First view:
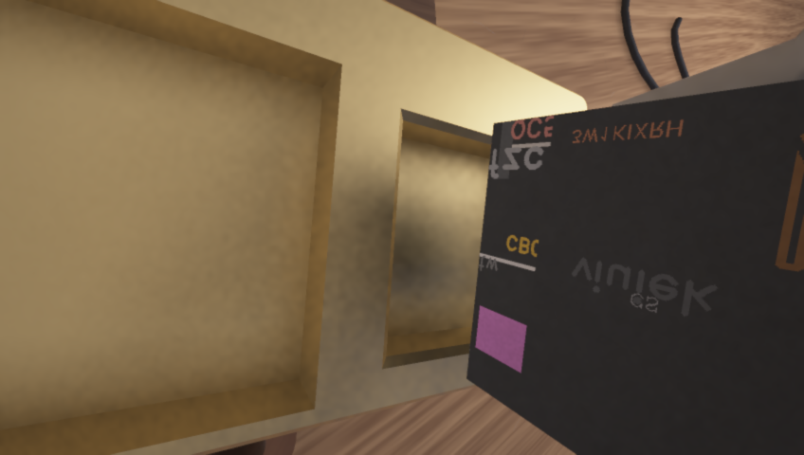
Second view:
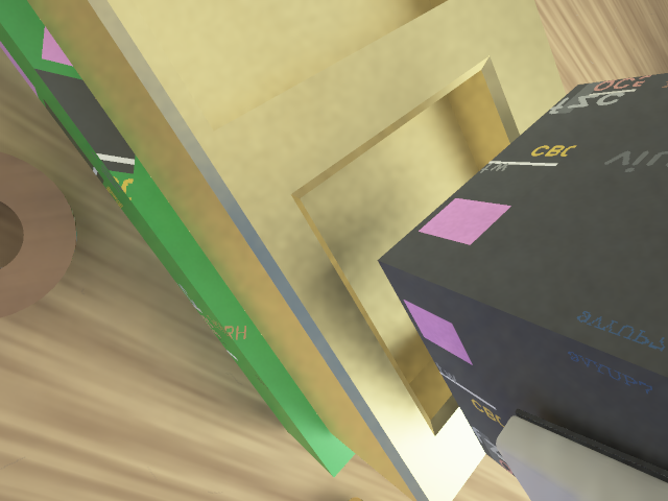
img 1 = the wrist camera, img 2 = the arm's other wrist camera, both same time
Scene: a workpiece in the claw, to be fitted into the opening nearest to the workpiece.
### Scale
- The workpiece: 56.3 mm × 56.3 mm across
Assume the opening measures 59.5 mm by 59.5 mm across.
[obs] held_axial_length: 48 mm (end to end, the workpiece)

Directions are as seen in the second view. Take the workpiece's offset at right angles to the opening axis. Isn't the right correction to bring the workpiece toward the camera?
Yes

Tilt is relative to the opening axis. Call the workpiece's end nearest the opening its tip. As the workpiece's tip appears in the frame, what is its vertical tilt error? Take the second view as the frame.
Tip tilted up

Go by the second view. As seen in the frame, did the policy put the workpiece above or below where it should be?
Below

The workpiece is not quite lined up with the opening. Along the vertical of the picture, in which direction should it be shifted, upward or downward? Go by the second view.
Upward

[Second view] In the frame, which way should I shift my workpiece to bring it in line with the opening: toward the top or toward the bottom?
top

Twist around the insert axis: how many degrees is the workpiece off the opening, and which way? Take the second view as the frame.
4°, counterclockwise

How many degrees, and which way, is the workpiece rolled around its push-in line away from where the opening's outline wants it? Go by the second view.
4° counterclockwise.

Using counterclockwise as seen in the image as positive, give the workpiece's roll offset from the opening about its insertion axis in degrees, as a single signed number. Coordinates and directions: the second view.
4
